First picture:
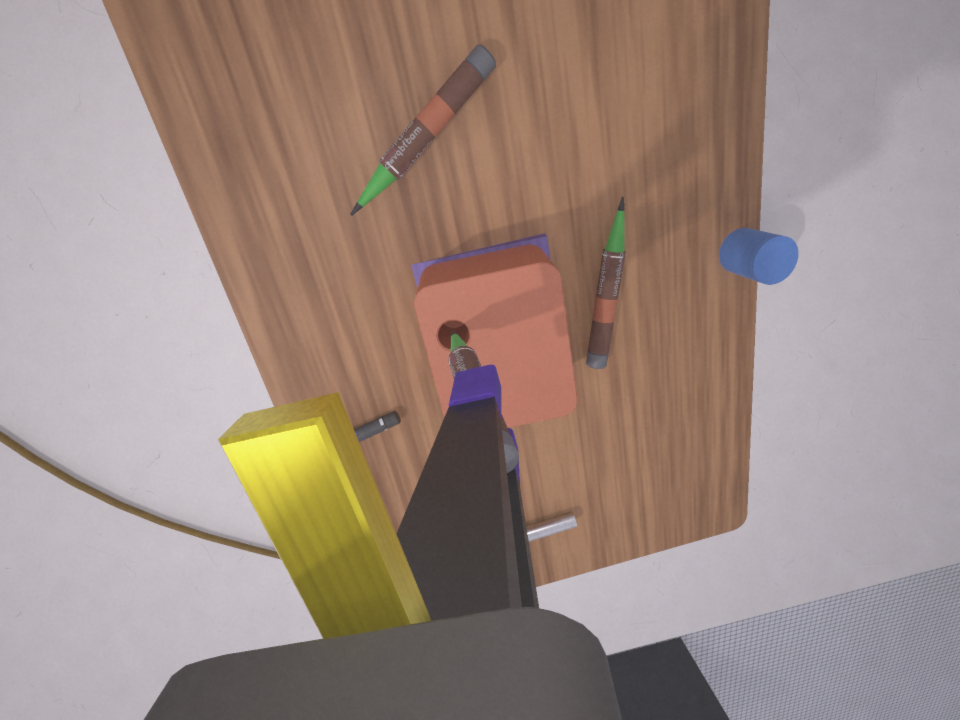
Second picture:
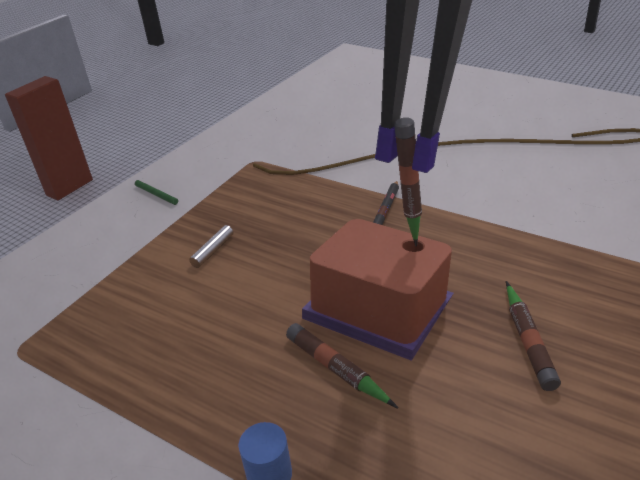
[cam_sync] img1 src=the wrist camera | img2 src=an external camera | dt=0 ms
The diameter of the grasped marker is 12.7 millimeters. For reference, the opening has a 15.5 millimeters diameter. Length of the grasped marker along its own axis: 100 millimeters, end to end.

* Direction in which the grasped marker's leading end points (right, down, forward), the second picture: [0.16, 0.80, 0.58]
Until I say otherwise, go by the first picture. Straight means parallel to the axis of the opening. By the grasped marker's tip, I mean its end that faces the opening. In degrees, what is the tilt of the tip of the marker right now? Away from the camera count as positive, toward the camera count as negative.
-4°
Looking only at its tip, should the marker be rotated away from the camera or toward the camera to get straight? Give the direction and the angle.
Away from the camera, 4°
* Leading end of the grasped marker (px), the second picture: [416, 246]
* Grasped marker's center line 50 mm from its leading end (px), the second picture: [410, 187]
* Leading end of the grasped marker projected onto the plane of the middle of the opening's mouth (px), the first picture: [452, 331]
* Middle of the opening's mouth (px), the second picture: [413, 245]
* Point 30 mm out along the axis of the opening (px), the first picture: [453, 361]
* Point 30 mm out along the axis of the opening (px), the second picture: [415, 209]
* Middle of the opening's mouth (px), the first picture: [453, 335]
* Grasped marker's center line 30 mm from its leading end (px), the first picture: [463, 359]
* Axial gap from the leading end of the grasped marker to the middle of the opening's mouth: 0.3 mm
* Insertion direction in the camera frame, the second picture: [0.01, 0.85, 0.53]
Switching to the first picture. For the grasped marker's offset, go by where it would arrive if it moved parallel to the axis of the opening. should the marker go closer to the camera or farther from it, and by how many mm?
farther from the camera, 2.4 mm
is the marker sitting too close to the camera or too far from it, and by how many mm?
too close to the camera, 2.4 mm
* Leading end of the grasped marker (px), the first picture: [452, 331]
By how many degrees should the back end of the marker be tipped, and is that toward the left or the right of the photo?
9°, toward the left.
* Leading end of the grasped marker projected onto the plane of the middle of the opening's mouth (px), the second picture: [416, 246]
